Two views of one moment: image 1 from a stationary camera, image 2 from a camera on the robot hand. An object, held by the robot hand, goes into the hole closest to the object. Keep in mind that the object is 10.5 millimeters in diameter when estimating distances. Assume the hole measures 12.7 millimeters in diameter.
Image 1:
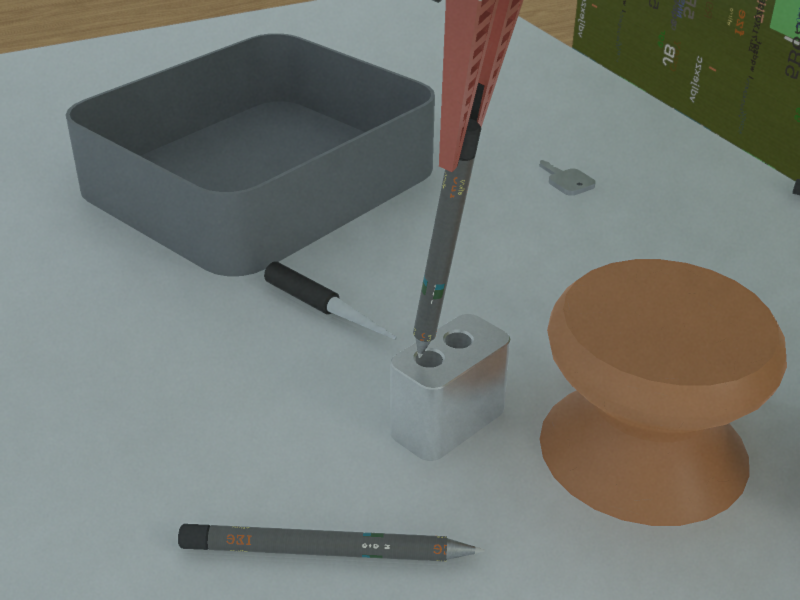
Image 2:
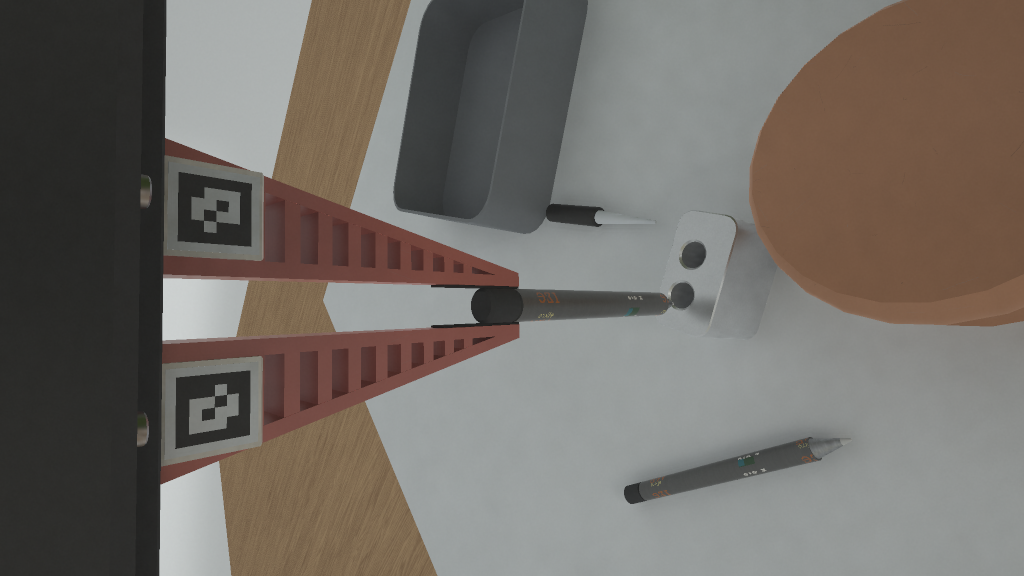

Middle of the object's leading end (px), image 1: [419, 357]
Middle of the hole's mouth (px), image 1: [429, 357]
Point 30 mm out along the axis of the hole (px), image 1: [430, 305]
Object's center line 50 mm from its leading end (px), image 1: [435, 278]
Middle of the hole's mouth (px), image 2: [680, 295]
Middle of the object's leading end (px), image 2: [673, 303]
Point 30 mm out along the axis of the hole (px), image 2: [641, 289]
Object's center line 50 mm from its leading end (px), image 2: [620, 304]
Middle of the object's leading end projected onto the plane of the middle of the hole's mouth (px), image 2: [675, 303]
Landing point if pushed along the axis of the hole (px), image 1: [419, 360]

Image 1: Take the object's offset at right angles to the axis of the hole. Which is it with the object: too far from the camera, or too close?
Too close to the camera, 2.4 mm.

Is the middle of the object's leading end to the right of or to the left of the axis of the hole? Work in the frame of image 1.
Left

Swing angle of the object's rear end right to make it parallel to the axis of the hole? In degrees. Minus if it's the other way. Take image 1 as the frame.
-7.1

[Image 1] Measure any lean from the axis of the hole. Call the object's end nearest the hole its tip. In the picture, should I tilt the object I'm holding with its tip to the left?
No

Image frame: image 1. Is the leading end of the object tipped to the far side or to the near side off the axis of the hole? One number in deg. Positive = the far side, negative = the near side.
8.4

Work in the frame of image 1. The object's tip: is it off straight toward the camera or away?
Away, by 8.4°.

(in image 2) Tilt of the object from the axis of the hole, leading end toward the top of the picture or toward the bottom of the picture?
Up

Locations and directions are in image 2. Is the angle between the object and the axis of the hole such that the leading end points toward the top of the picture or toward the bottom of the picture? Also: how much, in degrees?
Up, 3.0 degrees

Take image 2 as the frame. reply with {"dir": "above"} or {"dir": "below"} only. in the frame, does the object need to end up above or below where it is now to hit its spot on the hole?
{"dir": "above"}

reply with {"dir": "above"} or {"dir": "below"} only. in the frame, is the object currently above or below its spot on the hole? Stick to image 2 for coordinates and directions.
{"dir": "below"}
